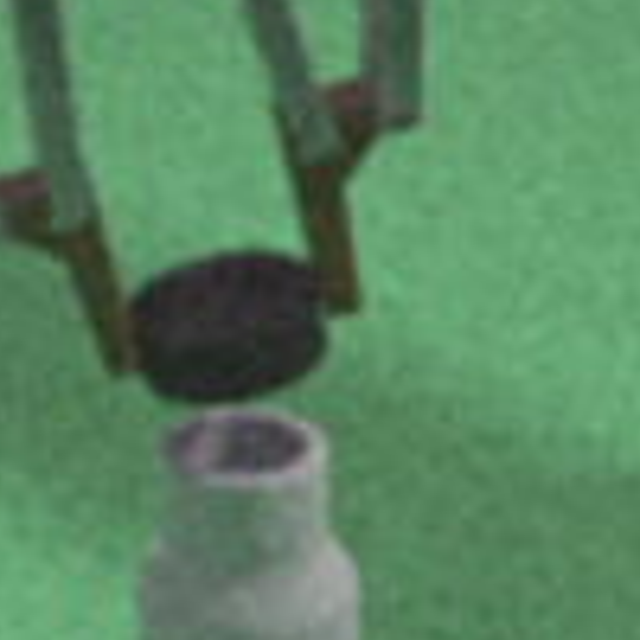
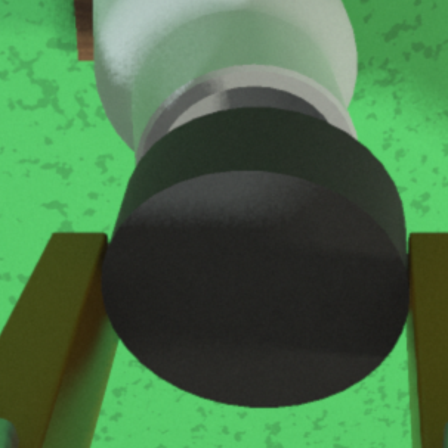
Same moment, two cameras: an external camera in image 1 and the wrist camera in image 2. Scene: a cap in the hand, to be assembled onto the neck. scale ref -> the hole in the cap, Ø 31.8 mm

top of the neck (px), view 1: (240, 444)
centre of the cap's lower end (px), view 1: (235, 359)
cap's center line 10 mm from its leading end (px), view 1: (223, 311)
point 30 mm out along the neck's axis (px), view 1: (235, 294)
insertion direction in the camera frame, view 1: [0.07, 0.96, 0.28]
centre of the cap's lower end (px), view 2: (264, 230)
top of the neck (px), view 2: (250, 168)
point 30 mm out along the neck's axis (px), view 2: (281, 307)
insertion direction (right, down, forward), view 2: [-0.20, -0.62, 0.76]
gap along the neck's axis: 16 mm
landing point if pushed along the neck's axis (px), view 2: (249, 160)
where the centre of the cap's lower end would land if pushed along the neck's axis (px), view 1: (238, 441)

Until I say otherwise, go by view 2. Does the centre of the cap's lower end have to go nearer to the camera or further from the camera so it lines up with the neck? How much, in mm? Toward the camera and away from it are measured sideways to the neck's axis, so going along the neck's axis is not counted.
1 mm further

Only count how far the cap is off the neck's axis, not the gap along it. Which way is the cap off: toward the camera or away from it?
Toward the camera, 1 mm.

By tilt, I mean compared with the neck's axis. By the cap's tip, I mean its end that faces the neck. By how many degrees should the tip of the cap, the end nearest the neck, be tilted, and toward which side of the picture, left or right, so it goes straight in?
11° to the left

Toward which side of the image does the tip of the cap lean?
Right

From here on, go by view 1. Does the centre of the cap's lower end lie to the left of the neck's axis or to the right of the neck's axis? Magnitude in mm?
0 mm
